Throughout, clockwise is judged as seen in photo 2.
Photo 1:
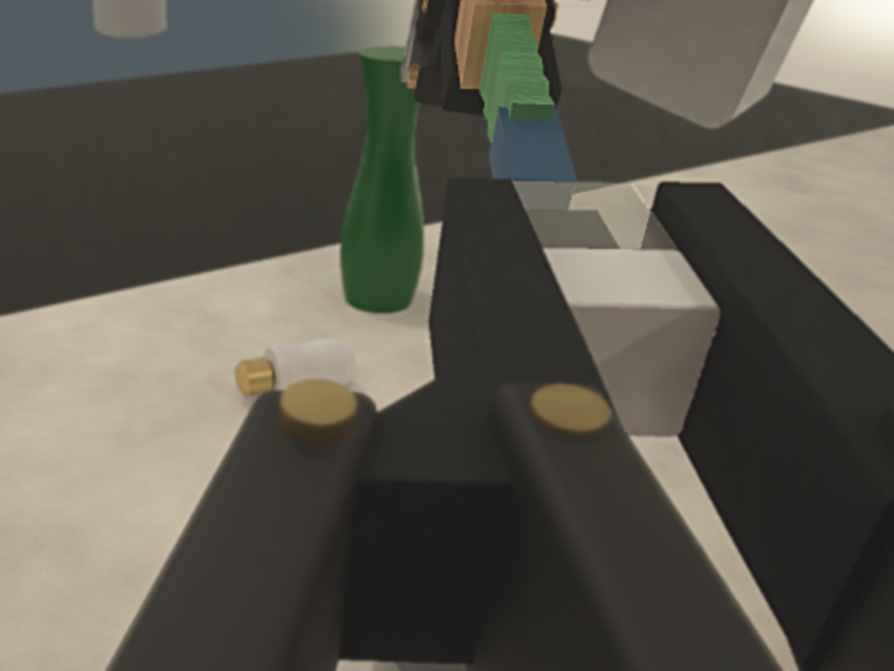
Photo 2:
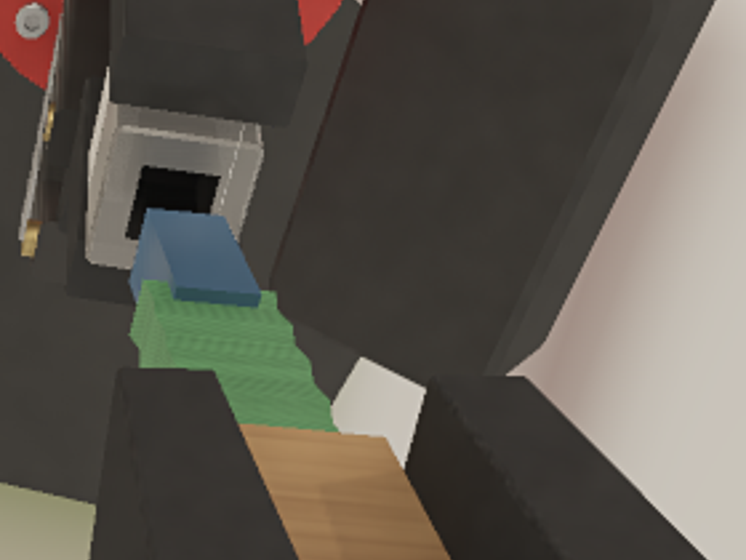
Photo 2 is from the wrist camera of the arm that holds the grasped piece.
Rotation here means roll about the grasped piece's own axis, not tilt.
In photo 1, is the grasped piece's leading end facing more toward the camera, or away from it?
toward
